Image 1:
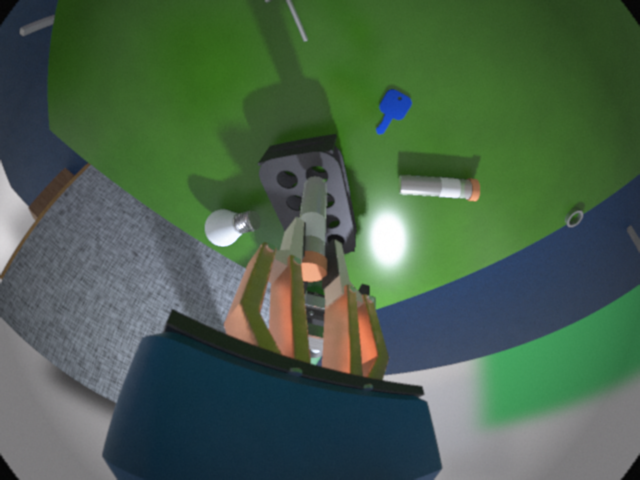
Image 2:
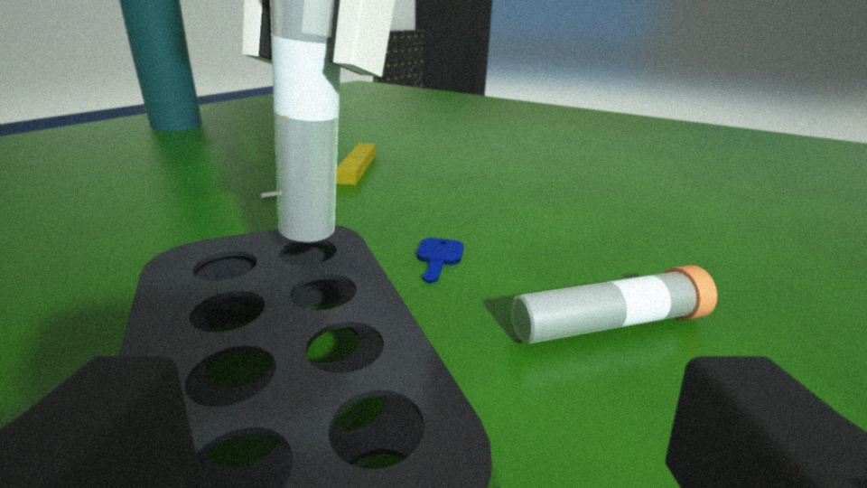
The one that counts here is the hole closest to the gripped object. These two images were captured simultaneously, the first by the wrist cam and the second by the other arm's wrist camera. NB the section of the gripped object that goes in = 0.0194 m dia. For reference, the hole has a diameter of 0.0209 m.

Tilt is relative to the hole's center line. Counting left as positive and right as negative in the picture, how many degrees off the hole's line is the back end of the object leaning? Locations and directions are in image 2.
-5°

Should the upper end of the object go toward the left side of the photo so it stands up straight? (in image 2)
Yes

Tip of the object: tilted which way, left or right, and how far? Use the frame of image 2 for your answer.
5° to the left

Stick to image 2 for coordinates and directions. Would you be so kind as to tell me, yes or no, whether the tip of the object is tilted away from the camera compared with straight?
Yes

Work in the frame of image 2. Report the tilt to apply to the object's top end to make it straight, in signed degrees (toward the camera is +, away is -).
-4°

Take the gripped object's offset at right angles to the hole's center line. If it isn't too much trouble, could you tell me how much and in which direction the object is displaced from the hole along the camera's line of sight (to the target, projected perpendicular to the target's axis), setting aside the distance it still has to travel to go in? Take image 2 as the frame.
2.8 mm toward the camera

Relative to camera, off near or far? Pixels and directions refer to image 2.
Near
